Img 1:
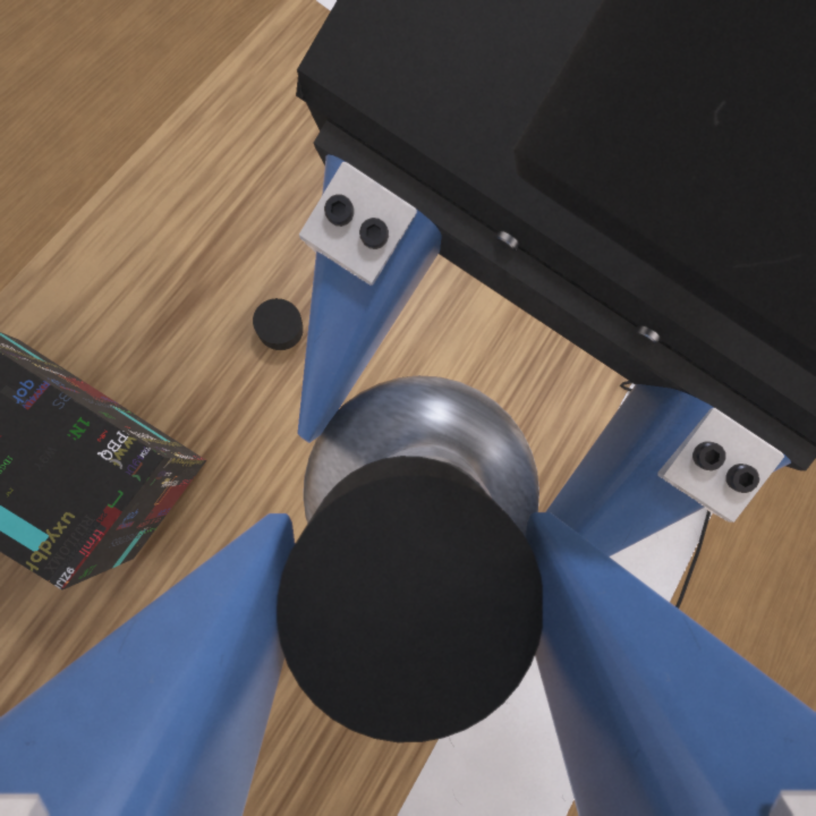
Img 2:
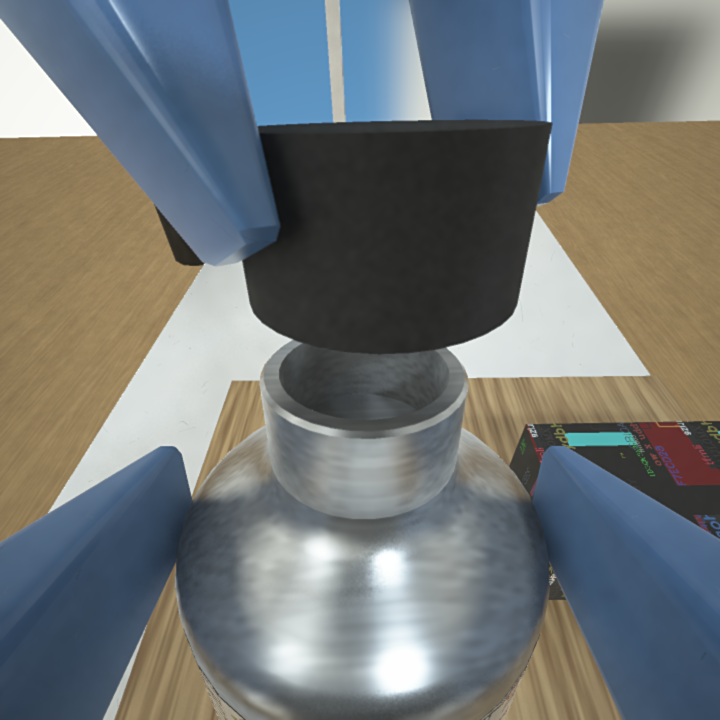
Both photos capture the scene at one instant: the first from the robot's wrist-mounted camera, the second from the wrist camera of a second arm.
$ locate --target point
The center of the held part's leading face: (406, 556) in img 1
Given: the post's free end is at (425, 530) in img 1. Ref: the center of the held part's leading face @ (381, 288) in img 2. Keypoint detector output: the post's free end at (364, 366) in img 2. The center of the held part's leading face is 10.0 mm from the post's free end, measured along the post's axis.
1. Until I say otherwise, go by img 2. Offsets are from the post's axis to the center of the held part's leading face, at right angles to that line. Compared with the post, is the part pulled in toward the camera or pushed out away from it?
Pushed out
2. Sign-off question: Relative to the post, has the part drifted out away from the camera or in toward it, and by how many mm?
Out away from the camera, 2.9 mm
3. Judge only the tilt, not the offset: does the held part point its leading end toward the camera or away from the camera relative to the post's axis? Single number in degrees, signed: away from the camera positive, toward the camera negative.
2
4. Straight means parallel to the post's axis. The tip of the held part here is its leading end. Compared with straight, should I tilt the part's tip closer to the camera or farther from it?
Closer to the camera.
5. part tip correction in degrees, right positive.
-2
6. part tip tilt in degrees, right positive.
2
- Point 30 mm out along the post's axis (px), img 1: (434, 607)
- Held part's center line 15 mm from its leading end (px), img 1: (411, 597)
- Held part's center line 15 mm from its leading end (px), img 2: (382, 160)
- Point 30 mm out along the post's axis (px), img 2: (366, 105)
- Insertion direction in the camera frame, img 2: [-0.01, 0.87, 0.49]
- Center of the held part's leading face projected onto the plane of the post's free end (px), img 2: (379, 356)
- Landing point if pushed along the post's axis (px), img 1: (407, 536)
